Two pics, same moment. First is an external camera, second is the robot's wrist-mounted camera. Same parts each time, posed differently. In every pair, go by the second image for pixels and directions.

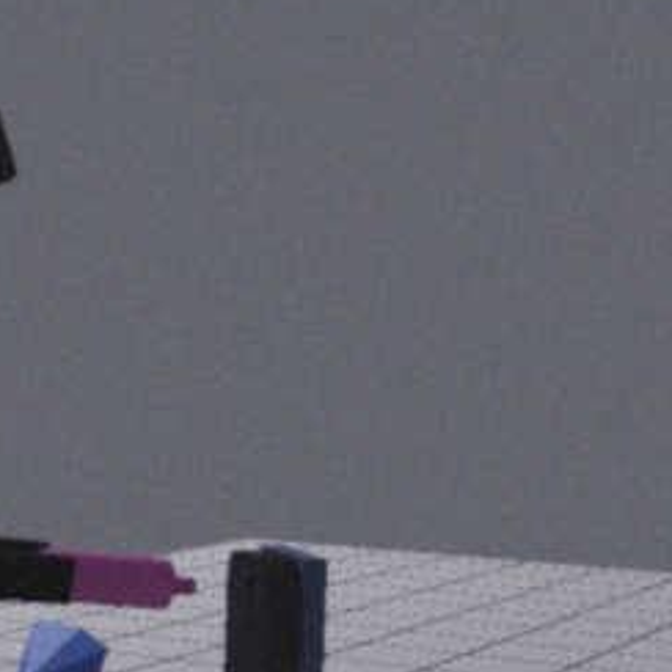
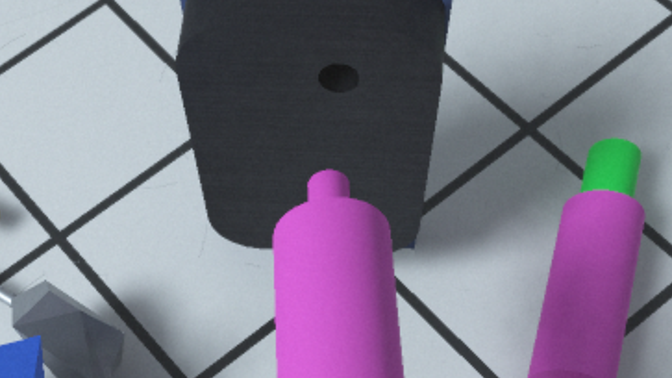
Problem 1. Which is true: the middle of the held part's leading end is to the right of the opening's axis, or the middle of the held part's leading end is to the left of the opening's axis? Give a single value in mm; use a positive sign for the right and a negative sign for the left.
0.0
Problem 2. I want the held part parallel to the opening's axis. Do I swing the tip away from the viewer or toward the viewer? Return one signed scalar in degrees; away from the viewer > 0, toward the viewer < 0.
-7
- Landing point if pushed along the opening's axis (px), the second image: (338, 78)
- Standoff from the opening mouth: 20.7 mm

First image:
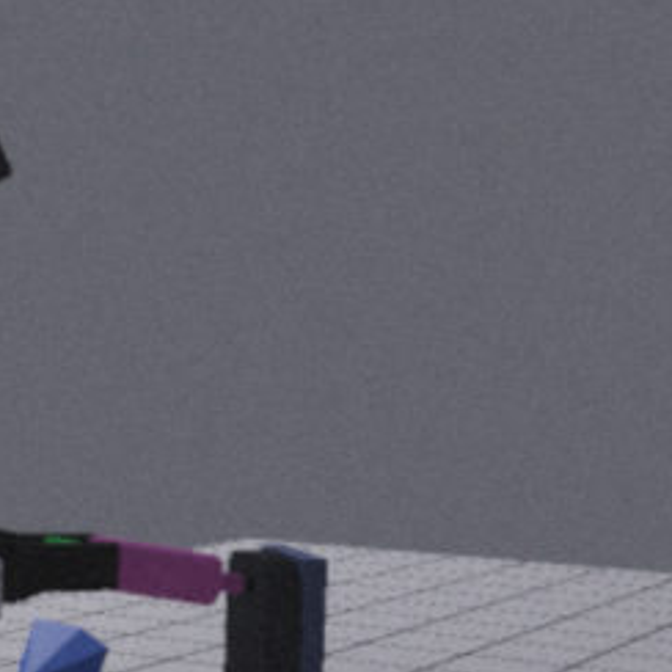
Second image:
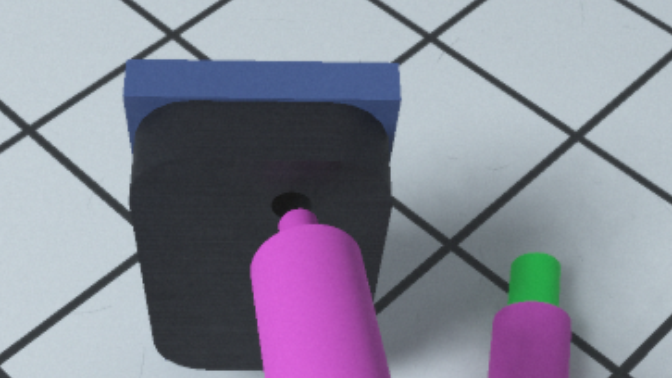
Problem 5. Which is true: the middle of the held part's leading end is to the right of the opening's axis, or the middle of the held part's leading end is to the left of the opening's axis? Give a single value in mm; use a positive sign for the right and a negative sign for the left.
1.1
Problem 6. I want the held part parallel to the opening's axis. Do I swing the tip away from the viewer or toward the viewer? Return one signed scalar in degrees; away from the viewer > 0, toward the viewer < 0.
-9
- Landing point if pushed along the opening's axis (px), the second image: (297, 203)
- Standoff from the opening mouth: 4.3 mm

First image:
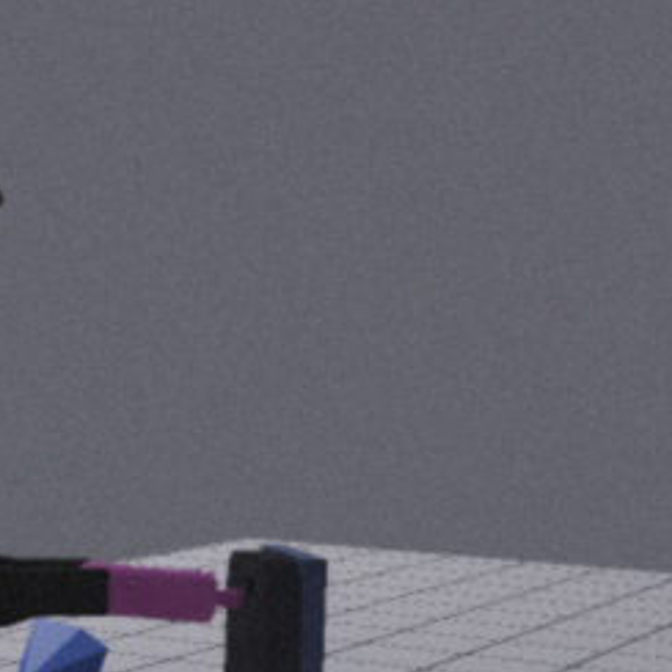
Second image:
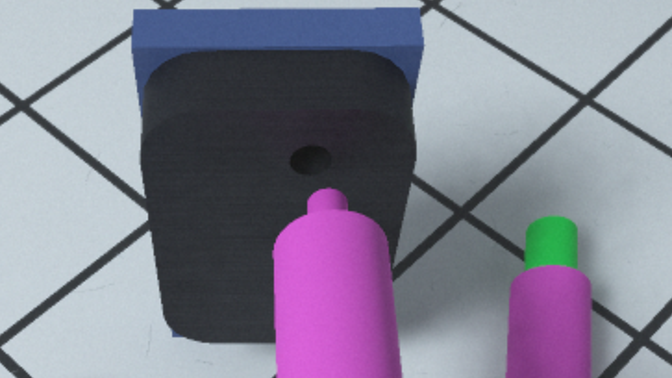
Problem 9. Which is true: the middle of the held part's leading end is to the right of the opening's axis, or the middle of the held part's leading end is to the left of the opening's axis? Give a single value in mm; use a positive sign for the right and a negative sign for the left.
2.3
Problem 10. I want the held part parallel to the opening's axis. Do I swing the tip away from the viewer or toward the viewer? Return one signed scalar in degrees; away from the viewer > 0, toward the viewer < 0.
-5
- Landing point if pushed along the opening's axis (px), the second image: (325, 179)
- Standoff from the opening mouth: 5.0 mm

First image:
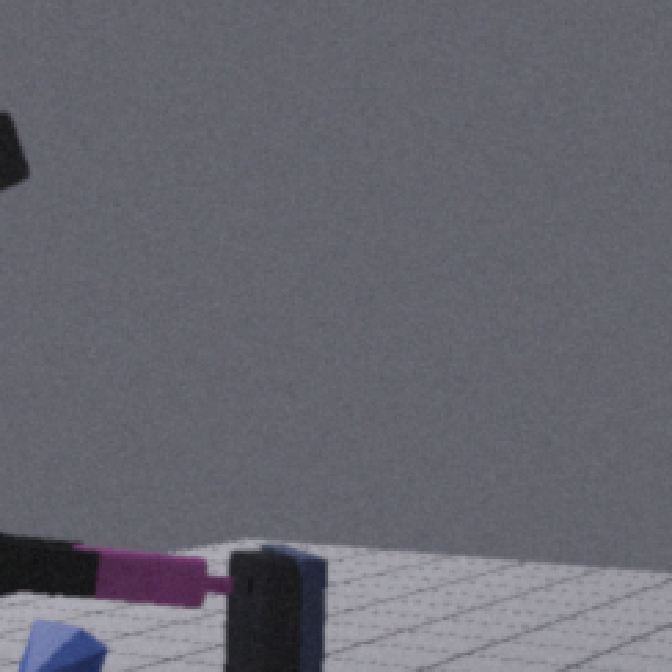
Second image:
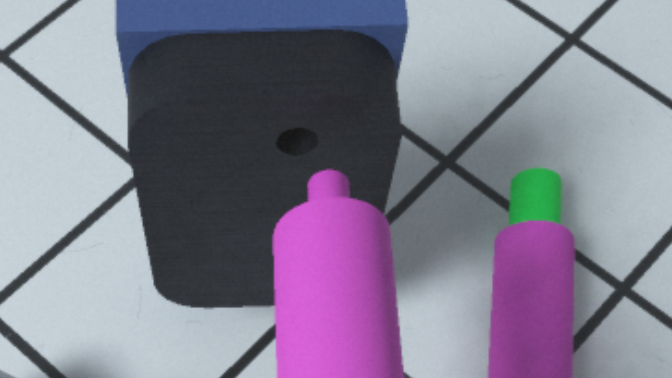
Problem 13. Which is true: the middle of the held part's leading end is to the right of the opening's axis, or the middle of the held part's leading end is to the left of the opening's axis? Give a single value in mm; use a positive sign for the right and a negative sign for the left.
4.5
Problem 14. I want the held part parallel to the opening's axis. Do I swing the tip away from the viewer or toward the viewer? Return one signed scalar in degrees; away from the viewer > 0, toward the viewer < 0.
-6
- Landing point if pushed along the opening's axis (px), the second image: (324, 138)
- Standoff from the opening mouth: 8.8 mm

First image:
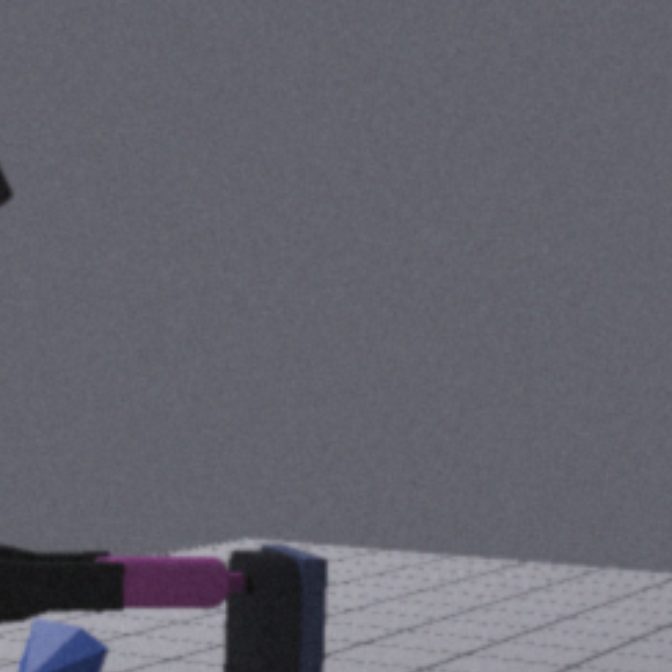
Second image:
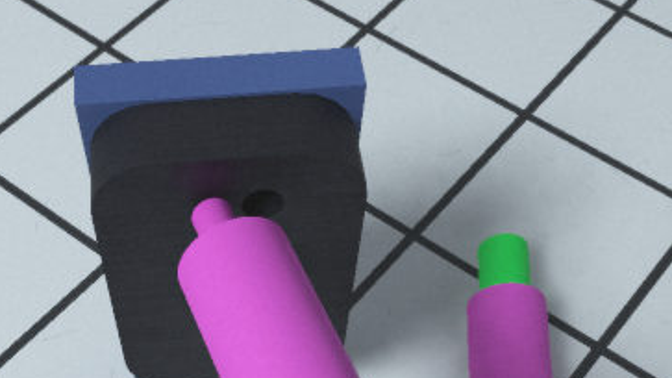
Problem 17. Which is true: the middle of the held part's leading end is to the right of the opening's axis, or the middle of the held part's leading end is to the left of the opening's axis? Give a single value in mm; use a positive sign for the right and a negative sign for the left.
-8.5
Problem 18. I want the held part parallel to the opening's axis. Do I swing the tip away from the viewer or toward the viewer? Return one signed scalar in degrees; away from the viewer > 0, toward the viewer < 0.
-2
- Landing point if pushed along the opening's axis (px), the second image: (209, 207)
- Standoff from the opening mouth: 1.0 mm

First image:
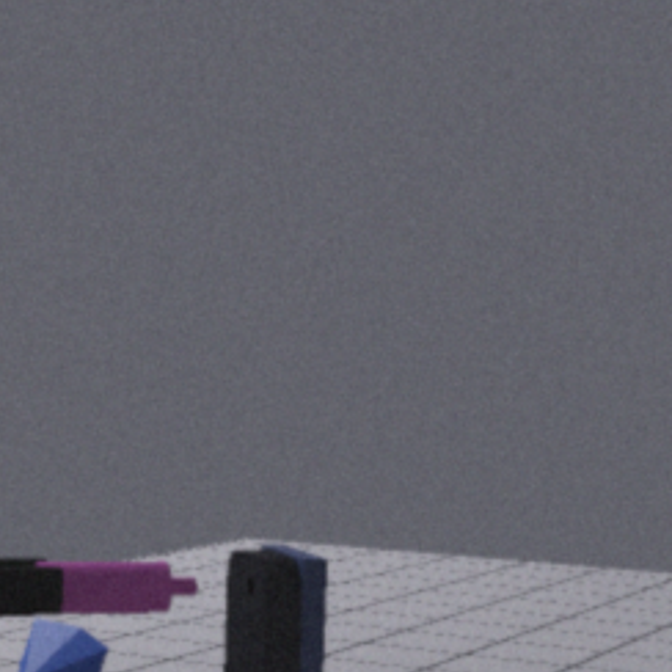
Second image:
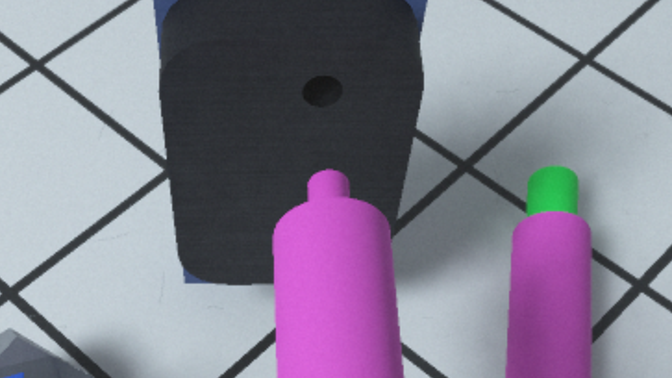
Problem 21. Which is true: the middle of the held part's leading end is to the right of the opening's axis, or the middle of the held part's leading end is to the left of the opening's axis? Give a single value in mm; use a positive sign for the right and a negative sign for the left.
0.0
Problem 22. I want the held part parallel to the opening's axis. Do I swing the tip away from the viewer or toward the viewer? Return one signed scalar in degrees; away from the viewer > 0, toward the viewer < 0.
0
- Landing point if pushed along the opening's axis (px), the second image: (322, 91)
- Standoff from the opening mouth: 19.9 mm
